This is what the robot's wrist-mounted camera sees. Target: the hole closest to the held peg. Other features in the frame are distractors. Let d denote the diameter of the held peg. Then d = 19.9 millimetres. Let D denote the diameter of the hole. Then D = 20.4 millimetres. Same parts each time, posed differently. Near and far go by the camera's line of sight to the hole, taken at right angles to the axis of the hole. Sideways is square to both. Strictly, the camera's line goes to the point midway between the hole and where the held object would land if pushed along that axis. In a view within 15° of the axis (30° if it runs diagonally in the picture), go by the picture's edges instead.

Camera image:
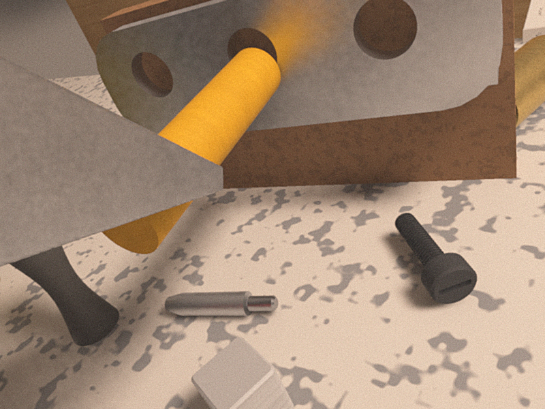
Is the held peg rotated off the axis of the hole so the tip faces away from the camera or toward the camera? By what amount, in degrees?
toward, 1°
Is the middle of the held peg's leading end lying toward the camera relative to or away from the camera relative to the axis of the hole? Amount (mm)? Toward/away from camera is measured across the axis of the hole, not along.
away, 4 mm
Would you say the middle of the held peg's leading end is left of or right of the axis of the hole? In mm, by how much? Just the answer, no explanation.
right, 6 mm
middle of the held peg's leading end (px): (256, 73)
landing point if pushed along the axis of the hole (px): (256, 72)
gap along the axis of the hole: 0 mm

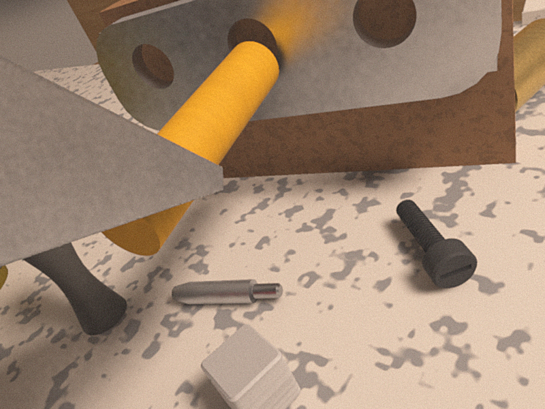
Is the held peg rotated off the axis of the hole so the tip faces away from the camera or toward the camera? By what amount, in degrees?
toward, 1°
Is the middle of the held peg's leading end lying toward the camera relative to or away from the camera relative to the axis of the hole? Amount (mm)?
away, 3 mm
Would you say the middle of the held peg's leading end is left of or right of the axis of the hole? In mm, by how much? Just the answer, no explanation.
right, 6 mm
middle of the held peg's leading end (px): (254, 66)
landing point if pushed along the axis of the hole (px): (258, 62)
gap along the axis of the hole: 4 mm

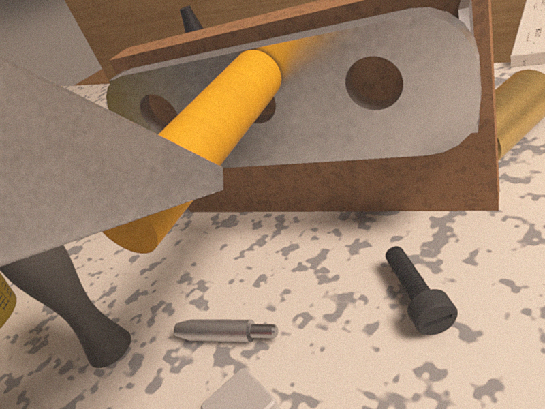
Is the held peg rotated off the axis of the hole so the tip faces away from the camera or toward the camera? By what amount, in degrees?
0°
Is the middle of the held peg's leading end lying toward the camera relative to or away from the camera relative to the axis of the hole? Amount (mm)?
toward, 11 mm
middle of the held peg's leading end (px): (257, 75)
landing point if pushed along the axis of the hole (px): (257, 74)
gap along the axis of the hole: 1 mm

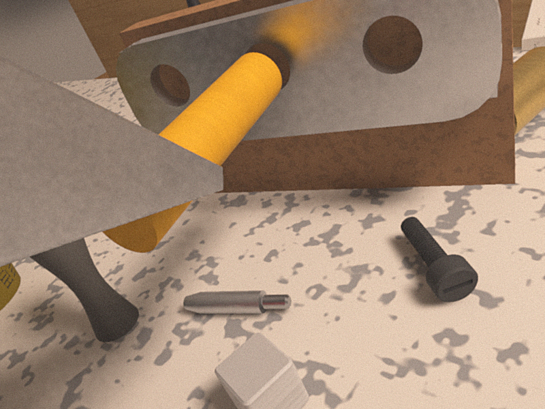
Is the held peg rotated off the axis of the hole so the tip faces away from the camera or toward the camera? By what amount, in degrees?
0°
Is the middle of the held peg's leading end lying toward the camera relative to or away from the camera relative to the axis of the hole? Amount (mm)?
0 mm
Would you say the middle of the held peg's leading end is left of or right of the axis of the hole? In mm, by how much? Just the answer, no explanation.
0 mm
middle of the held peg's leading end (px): (257, 77)
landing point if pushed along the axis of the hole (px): (266, 68)
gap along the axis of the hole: 9 mm

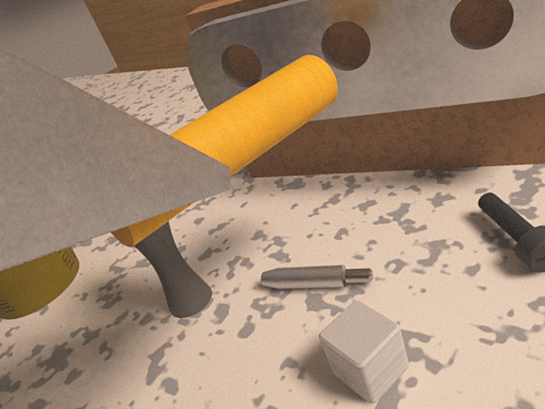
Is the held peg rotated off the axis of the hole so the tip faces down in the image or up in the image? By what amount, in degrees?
up, 3°
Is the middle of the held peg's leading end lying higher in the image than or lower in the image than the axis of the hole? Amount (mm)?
lower, 1 mm
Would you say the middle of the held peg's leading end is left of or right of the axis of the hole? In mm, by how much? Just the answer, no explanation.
left, 3 mm
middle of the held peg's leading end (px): (314, 82)
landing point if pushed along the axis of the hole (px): (338, 48)
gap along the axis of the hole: 32 mm

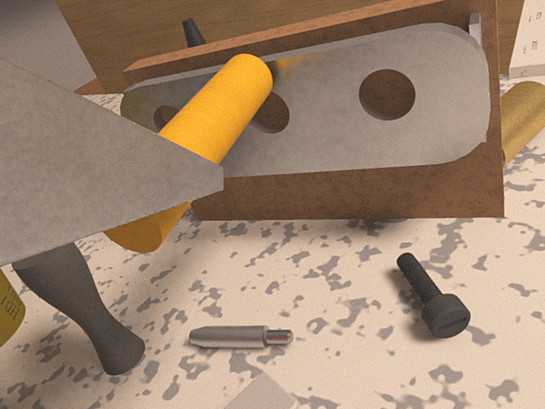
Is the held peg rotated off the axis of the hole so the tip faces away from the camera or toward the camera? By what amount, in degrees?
away, 2°
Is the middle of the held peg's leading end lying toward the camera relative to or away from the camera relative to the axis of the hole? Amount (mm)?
toward, 10 mm
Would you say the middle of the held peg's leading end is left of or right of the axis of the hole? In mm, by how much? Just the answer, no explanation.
left, 14 mm
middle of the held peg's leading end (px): (248, 79)
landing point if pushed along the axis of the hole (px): (252, 74)
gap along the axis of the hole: 5 mm

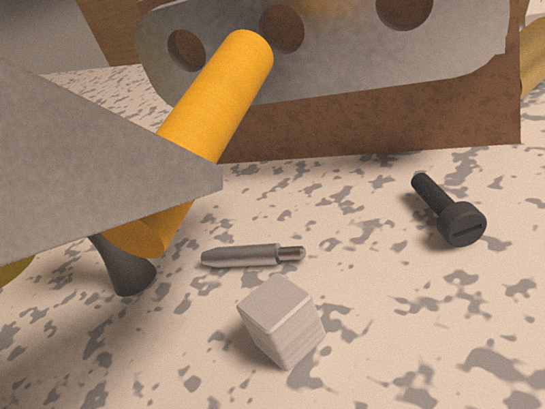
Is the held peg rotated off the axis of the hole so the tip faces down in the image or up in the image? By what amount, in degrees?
up, 8°
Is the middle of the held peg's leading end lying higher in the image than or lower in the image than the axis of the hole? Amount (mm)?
0 mm
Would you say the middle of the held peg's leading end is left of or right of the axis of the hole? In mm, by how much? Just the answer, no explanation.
left, 3 mm
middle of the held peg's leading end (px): (248, 55)
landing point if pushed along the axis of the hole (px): (275, 28)
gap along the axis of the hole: 28 mm
